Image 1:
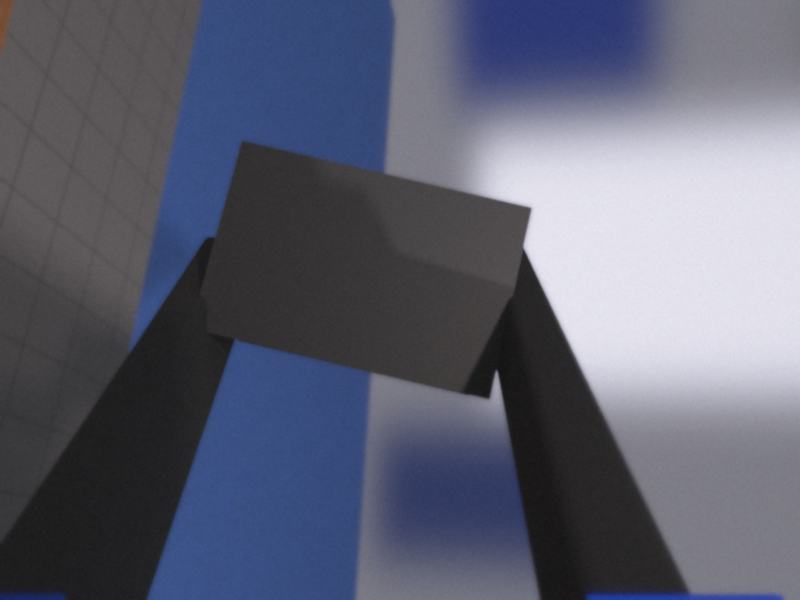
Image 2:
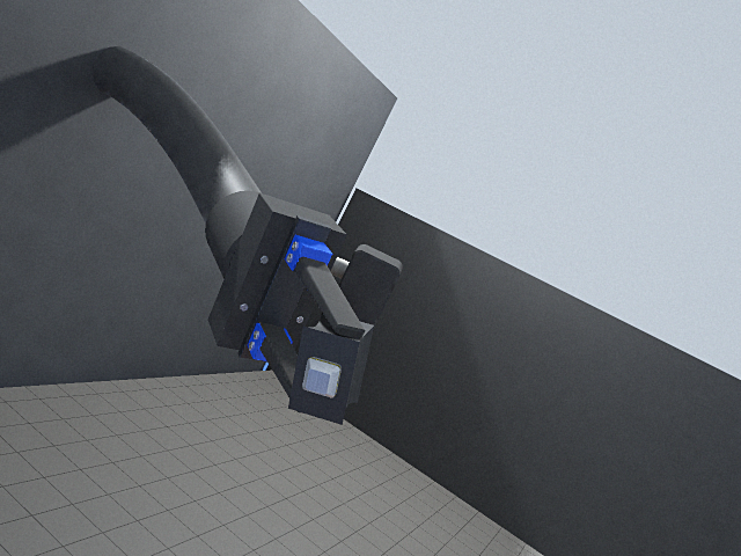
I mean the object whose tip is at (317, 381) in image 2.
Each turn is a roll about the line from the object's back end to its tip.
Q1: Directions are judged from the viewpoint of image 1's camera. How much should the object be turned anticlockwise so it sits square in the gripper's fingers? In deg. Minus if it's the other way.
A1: 13

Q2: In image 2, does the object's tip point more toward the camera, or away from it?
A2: toward

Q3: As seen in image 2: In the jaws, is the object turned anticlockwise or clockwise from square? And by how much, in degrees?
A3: anticlockwise, 13°
